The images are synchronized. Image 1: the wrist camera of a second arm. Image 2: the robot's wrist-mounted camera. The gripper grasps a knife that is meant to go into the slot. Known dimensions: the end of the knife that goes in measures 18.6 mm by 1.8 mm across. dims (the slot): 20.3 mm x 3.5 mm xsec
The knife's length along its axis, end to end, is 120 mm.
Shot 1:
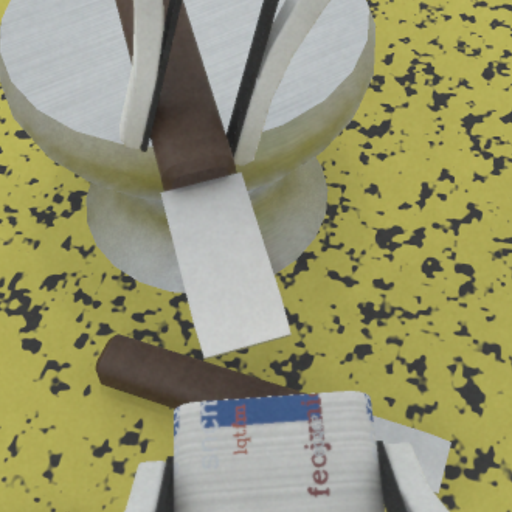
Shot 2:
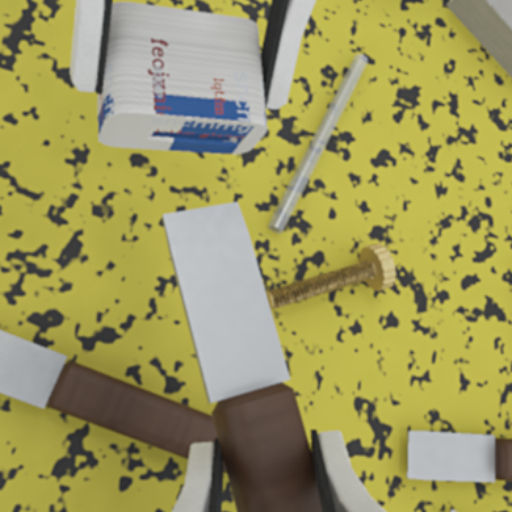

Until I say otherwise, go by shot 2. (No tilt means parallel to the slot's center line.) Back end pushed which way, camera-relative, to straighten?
Toward the camera.

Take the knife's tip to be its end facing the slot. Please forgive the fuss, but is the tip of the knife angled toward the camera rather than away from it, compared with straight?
Yes

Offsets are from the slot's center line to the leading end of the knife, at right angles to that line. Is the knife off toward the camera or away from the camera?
away from the camera

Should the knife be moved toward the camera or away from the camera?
toward the camera

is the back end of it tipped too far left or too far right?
right
